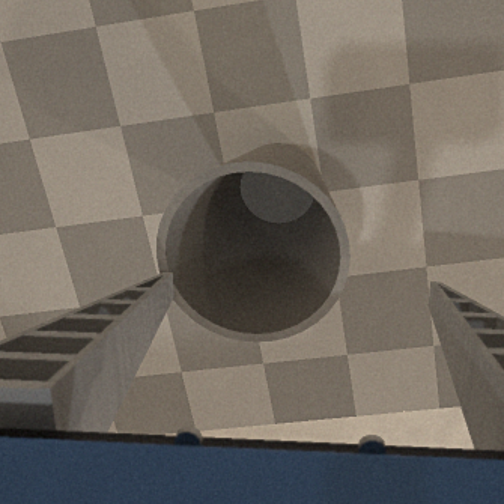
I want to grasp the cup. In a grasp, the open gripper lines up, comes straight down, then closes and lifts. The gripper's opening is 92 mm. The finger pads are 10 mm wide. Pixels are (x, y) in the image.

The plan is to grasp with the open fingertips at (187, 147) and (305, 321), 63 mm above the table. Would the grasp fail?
No
